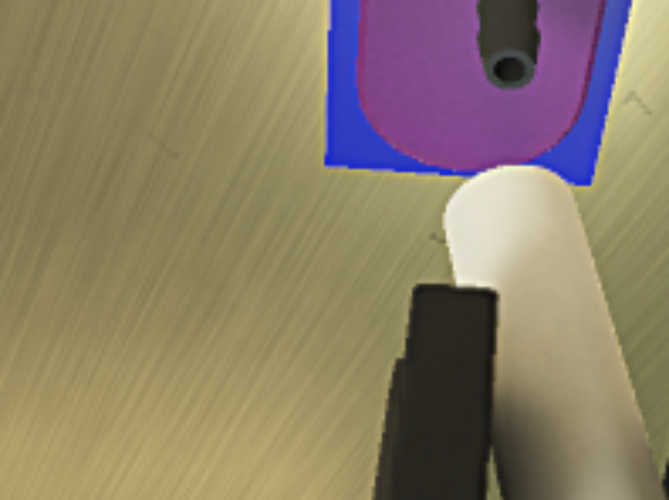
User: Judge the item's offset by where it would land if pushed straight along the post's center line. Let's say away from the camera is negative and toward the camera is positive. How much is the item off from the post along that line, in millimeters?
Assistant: -2 mm
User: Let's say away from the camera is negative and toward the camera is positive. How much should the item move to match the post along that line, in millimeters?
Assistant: +2 mm
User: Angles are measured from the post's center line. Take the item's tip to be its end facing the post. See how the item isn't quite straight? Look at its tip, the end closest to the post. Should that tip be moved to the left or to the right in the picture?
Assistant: Right
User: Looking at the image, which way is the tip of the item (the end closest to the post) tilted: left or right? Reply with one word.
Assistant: left
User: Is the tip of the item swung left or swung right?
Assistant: It's swung left.
